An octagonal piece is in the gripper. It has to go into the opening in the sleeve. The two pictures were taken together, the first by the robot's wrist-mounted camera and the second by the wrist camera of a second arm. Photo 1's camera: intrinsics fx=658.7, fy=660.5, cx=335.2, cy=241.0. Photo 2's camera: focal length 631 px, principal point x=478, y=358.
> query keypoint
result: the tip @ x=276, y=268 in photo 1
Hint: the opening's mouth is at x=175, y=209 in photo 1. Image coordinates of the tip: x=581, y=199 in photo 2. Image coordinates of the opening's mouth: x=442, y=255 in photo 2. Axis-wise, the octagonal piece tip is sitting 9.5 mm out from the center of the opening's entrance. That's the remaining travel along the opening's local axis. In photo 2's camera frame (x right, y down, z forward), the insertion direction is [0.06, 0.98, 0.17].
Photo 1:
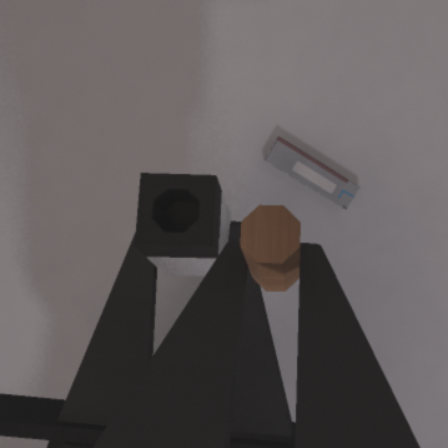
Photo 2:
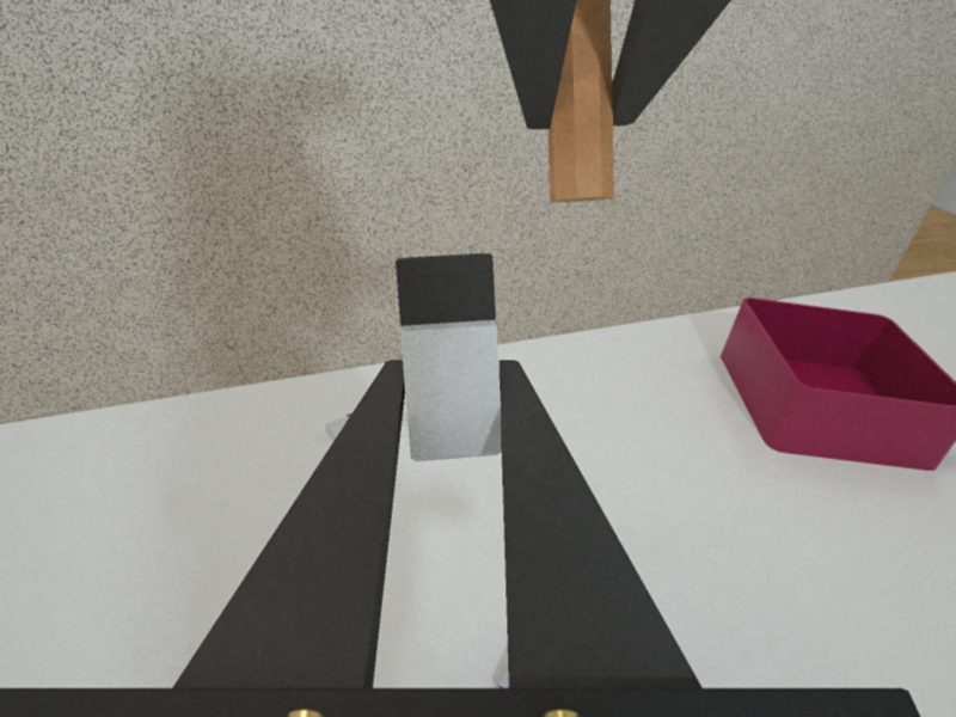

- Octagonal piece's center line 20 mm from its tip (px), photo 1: x=273, y=250
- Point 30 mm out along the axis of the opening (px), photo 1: x=151, y=172
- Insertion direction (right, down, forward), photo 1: [-0.06, 0.23, 0.97]
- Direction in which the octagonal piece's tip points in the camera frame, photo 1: [-0.06, 0.23, 0.97]
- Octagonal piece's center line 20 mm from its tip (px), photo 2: x=578, y=92
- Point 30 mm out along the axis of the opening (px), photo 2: x=433, y=113
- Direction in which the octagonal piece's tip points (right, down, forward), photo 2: [0.06, 0.98, 0.17]
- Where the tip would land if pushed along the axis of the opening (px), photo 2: x=582, y=248
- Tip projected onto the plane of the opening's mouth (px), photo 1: x=277, y=275
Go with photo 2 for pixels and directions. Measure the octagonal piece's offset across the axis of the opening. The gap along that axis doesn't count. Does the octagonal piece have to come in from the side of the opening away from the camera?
No
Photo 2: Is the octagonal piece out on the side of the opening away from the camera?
No
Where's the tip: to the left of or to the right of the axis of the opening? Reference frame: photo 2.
Right
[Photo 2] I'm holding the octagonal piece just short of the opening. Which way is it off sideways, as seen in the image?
Right.
